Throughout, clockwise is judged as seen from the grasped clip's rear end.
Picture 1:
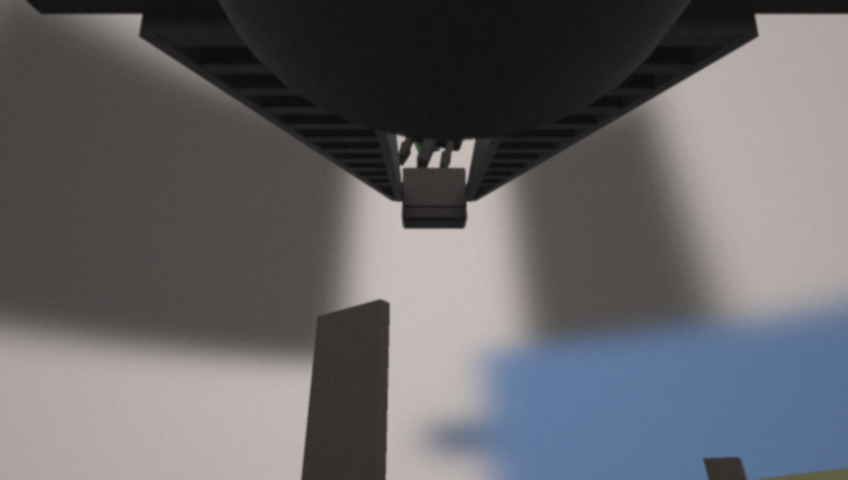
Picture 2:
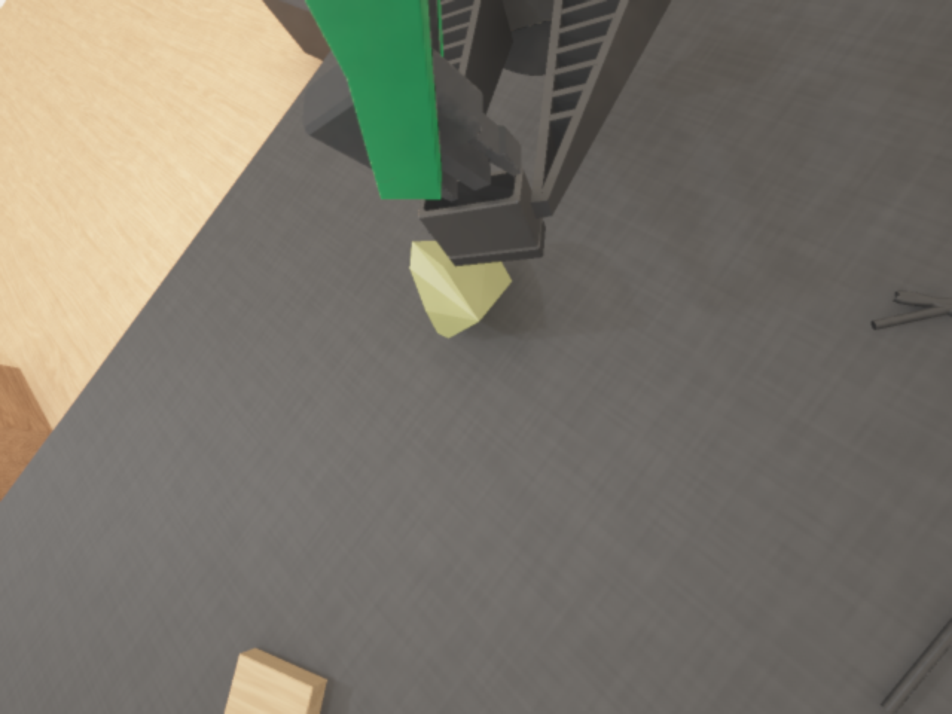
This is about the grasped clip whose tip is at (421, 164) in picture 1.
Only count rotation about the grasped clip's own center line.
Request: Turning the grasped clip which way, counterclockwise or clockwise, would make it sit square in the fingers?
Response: Counterclockwise

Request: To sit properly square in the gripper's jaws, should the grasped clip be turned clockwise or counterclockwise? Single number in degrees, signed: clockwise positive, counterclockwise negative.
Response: -10.1

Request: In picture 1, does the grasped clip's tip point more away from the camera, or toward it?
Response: Toward
